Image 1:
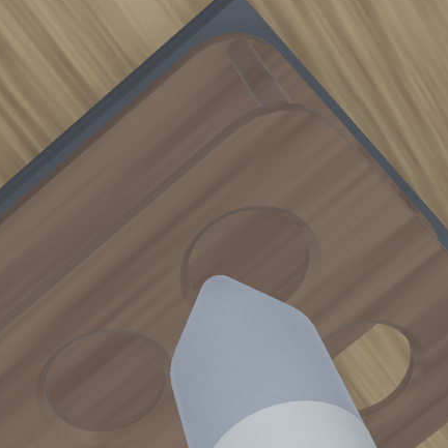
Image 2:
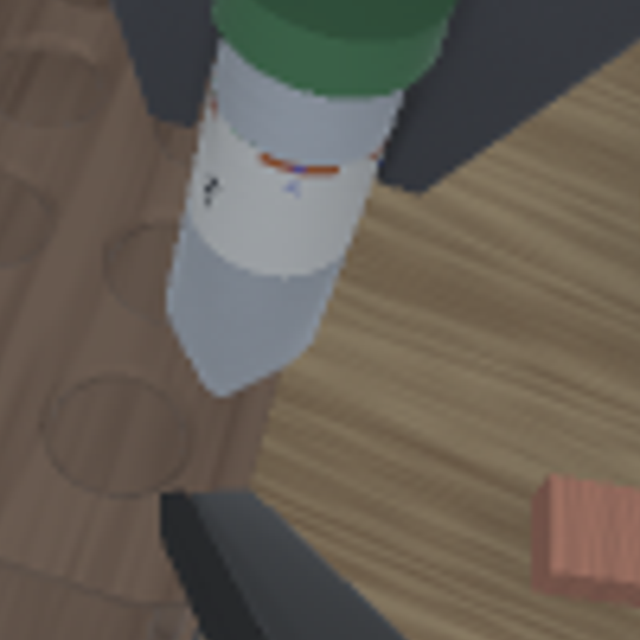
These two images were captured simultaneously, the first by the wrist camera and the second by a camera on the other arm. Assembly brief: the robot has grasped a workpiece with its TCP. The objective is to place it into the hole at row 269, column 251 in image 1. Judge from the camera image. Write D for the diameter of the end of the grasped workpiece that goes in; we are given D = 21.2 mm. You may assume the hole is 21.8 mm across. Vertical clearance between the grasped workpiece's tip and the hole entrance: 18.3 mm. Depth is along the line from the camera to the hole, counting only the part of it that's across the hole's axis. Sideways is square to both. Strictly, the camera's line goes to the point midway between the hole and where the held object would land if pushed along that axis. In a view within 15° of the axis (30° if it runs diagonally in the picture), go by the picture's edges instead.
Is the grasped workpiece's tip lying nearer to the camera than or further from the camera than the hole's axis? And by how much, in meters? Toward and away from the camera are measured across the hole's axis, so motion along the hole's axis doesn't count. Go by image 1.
0.0115 m nearer
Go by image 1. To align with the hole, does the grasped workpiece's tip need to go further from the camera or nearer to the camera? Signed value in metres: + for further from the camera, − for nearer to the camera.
0.0115
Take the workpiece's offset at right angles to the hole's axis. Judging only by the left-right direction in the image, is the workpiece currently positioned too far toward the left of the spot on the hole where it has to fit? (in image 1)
Yes
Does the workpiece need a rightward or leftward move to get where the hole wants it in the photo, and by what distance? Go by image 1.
Rightward, 6.2 mm
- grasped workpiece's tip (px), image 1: [218, 290]
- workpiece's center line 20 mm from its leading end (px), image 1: [248, 369]
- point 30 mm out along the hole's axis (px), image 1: [299, 375]
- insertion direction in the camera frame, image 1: [-0.18, -0.41, 0.90]
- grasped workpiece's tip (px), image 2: [220, 380]
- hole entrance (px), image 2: [119, 427]
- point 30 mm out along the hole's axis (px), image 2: [142, 320]
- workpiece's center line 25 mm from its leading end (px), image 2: [250, 280]
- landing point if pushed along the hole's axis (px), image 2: [200, 441]
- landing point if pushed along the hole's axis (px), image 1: [195, 231]
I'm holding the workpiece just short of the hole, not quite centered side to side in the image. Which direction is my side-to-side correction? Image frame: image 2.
Leftward.
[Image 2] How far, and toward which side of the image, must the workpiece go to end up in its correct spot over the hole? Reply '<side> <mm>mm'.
left 13.0mm
